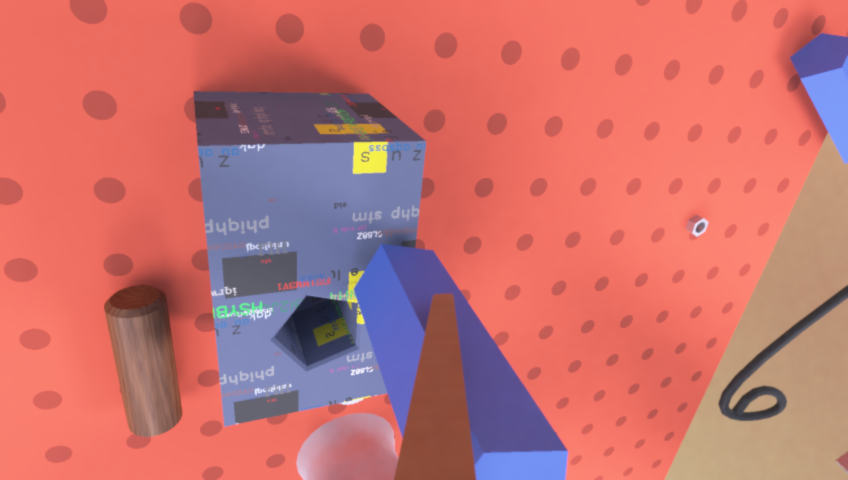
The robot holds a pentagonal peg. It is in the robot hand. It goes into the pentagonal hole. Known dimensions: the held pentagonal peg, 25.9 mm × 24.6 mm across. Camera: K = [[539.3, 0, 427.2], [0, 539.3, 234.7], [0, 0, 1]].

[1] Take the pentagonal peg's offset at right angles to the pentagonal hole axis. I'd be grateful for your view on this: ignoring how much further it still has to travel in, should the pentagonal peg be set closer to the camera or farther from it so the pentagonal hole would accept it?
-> farther

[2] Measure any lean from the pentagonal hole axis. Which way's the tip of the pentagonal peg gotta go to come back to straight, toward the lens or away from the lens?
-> Toward

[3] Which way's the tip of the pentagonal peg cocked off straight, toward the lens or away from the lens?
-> Away

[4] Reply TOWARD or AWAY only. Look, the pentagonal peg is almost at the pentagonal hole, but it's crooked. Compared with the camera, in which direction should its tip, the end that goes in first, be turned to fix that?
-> TOWARD

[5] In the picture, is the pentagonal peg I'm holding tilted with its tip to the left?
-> No

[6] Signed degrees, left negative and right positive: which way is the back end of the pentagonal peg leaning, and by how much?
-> -4°

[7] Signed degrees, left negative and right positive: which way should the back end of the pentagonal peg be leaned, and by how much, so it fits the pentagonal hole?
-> +4°

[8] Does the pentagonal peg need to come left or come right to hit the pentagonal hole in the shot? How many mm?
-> Left, 27 mm

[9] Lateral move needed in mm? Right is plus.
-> -27 mm

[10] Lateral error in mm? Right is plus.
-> 27 mm

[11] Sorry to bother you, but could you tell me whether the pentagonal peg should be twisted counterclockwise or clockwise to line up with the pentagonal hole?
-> Clockwise

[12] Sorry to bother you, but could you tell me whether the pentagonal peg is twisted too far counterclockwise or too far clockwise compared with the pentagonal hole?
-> Counterclockwise
